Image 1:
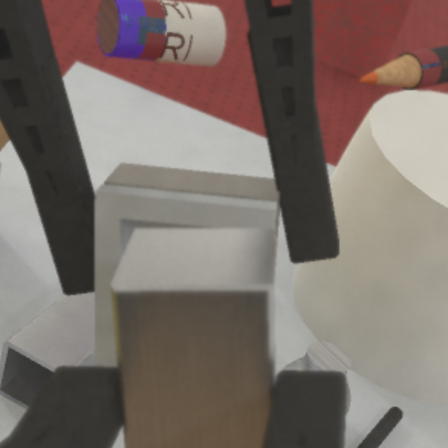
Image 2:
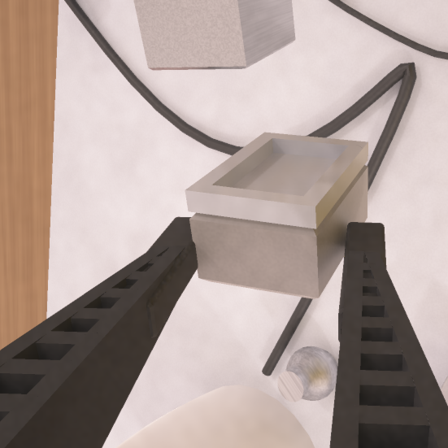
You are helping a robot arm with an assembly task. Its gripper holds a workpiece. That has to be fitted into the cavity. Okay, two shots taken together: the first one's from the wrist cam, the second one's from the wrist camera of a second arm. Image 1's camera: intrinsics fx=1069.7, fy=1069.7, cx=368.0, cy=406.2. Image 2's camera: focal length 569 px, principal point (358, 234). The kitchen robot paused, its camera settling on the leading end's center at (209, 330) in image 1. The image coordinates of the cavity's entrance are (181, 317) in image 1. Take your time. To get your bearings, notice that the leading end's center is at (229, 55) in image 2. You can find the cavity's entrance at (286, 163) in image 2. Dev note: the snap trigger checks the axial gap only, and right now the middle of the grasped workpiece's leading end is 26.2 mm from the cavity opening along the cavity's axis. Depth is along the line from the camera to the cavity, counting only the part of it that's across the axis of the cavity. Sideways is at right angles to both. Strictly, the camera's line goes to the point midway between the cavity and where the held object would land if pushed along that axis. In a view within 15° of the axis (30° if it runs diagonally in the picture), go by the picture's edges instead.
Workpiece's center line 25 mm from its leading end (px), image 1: (197, 402)
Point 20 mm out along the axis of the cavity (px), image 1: (163, 361)
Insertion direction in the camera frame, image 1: [-0.02, -0.42, 0.91]
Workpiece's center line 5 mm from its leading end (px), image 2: (225, 29)
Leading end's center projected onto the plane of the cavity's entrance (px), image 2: (241, 173)
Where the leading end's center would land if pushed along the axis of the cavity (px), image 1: (227, 275)

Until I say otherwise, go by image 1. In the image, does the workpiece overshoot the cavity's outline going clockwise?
No.

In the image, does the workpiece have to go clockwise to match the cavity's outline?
Yes.

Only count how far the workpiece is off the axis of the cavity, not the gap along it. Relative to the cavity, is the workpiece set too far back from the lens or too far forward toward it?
Too far forward toward the lens, 10 mm.

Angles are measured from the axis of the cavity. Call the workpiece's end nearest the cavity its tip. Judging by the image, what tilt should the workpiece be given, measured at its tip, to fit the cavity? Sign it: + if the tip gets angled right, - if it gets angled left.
3°

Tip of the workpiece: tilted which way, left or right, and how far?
3° to the left

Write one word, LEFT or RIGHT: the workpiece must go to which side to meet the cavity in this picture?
LEFT

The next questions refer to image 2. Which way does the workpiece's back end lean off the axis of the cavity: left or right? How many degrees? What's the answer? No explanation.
Left, 3°

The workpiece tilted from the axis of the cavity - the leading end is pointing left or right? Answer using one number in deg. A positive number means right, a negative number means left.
+3
